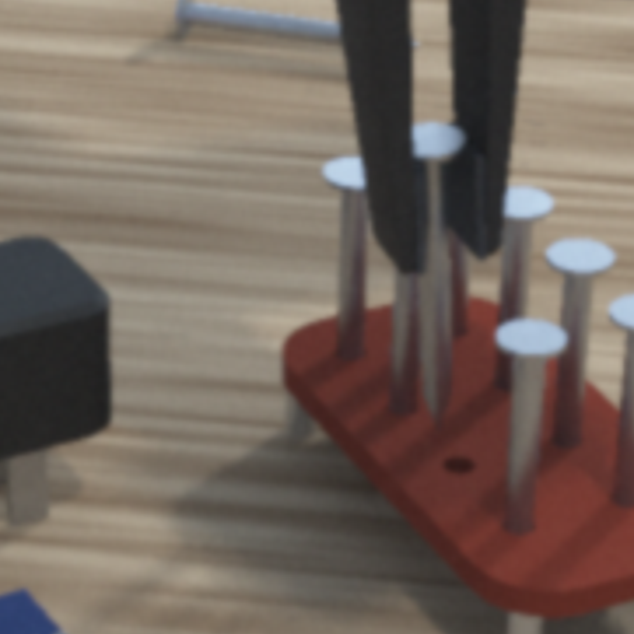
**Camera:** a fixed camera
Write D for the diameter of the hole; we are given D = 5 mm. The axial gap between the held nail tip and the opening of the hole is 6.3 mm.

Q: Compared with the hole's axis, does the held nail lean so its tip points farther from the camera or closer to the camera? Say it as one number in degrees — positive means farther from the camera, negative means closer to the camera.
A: 1
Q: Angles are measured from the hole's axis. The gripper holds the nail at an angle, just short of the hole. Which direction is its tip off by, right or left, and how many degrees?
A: Right, 4 degrees
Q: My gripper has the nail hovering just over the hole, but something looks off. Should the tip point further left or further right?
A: Further left.
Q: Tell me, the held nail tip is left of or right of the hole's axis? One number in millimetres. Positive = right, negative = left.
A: -3.5
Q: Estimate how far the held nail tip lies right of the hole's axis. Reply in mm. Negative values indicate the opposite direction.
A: -3.5
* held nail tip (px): (438, 429)
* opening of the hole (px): (459, 465)
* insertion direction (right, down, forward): [-0.04, 0.81, 0.59]
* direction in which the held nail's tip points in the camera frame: [0.03, 0.80, 0.61]
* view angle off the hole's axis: 59°
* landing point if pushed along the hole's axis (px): (436, 465)
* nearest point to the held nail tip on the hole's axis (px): (461, 429)
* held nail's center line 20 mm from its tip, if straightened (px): (444, 312)
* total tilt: 4°
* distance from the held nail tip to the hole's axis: 3.5 mm
